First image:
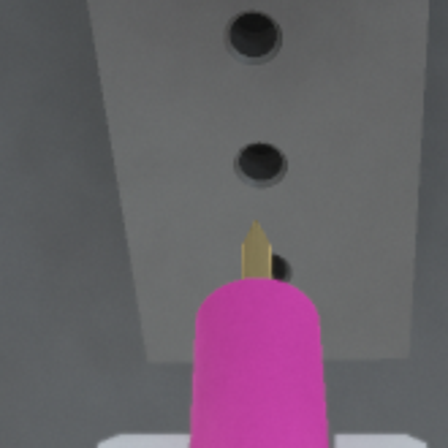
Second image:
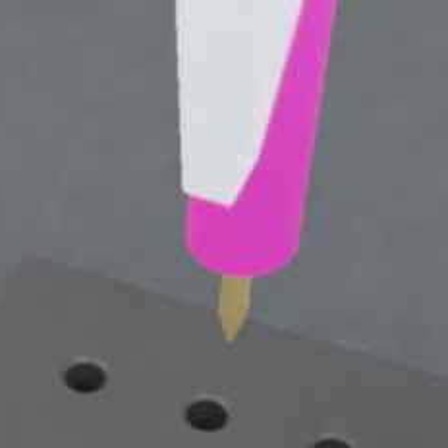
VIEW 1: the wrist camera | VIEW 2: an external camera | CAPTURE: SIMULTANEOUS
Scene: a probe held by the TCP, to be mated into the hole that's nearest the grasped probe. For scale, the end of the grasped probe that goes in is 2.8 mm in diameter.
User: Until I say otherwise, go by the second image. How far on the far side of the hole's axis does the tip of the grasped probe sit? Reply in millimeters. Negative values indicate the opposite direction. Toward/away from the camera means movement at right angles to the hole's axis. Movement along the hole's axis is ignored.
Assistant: -0.2
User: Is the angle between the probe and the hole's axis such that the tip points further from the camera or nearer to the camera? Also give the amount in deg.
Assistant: Further, 2°
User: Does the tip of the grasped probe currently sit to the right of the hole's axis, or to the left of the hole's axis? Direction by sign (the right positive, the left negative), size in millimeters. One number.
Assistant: 1.3
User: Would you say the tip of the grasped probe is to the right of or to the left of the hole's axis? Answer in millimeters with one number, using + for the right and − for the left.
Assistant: 1.3
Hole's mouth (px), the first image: [260, 165]
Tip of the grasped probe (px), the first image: [255, 221]
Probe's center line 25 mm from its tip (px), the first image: [258, 405]
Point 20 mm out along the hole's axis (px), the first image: [254, 288]
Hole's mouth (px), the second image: [207, 412]
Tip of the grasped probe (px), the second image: [228, 341]
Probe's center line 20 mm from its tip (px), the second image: [246, 201]
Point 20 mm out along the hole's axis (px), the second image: [224, 279]
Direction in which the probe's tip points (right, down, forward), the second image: [0.03, 0.61, 0.79]
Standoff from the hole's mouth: 11.6 mm
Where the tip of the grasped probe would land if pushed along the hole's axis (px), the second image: [218, 415]
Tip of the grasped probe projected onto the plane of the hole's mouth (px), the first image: [259, 154]
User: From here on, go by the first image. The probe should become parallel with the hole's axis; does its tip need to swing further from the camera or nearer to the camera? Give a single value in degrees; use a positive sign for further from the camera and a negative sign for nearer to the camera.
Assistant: 0
